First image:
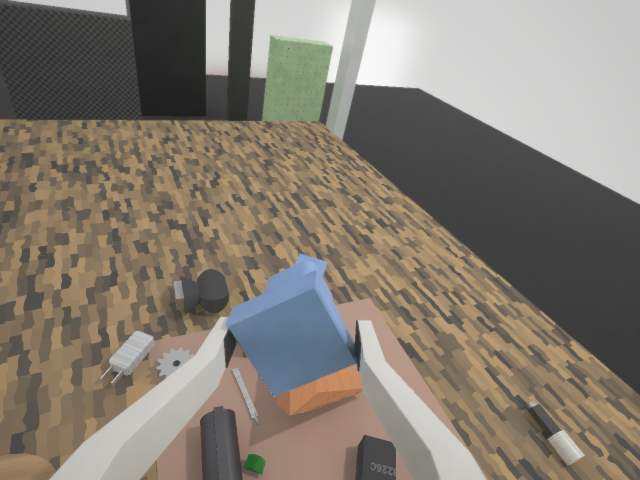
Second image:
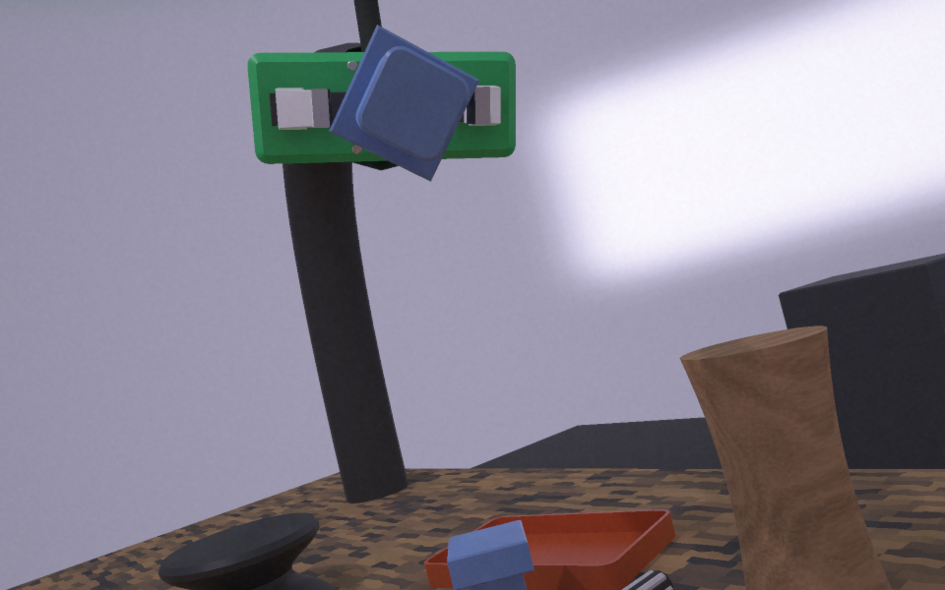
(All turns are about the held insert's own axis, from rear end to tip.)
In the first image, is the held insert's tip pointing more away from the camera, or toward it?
Away
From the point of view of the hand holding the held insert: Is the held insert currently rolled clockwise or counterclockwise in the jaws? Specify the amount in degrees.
Counterclockwise, 28°
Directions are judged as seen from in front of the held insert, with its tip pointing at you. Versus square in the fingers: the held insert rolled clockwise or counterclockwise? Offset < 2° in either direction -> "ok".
Clockwise
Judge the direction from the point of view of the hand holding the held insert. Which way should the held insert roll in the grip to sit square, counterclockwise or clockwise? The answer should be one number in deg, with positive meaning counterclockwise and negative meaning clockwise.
-28
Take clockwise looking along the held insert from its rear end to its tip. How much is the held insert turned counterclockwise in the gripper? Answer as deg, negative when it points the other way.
28
